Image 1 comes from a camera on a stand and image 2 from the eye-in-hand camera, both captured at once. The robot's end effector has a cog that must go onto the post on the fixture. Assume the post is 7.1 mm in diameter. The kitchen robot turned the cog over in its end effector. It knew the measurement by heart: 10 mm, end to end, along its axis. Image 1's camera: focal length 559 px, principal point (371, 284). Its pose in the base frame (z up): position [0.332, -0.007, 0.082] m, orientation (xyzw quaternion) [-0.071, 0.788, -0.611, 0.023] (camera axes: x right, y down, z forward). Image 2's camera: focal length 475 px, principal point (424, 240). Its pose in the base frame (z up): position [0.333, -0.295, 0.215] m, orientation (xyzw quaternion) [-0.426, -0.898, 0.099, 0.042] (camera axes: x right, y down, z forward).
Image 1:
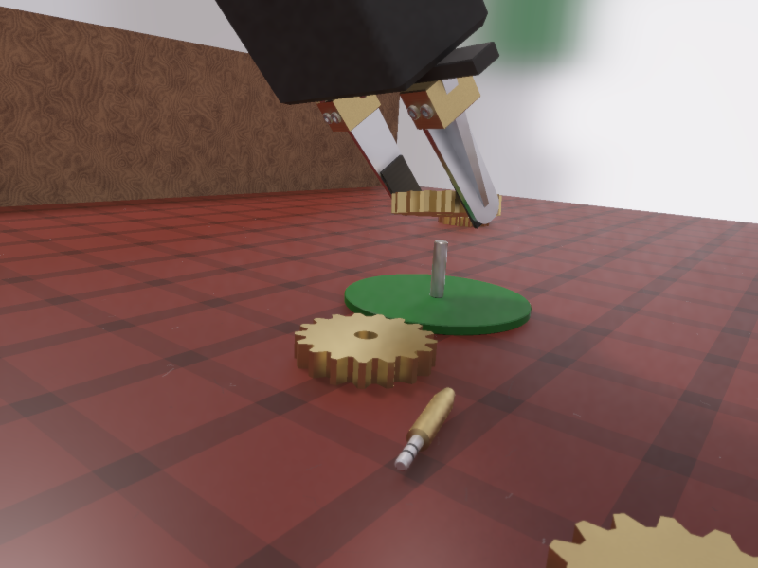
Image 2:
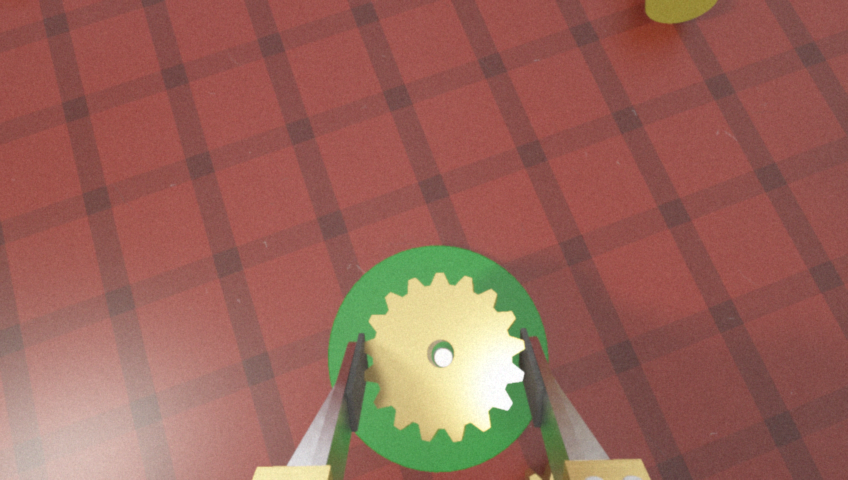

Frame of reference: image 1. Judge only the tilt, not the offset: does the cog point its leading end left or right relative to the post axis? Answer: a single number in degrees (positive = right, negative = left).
+3
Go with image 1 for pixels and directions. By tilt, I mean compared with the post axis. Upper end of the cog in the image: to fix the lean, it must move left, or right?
right
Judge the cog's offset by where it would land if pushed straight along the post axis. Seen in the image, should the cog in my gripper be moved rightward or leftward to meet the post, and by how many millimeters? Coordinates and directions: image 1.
Leftward, 1 mm
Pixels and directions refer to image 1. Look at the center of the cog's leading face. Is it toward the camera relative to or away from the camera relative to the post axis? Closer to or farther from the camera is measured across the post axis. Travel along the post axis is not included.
away
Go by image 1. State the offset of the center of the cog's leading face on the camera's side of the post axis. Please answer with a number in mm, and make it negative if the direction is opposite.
-1
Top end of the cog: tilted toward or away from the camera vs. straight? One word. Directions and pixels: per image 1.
away
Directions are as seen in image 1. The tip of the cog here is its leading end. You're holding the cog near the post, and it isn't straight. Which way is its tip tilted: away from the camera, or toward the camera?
toward
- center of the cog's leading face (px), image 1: (445, 214)
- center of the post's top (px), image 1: (441, 241)
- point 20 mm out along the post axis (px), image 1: (444, 201)
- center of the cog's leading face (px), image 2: (444, 354)
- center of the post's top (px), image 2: (443, 357)
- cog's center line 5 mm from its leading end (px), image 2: (442, 354)
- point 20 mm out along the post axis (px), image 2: (445, 359)
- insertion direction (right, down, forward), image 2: [0.01, 0.21, 0.98]
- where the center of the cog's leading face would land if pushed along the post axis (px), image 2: (443, 354)
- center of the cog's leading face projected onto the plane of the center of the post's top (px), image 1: (443, 241)
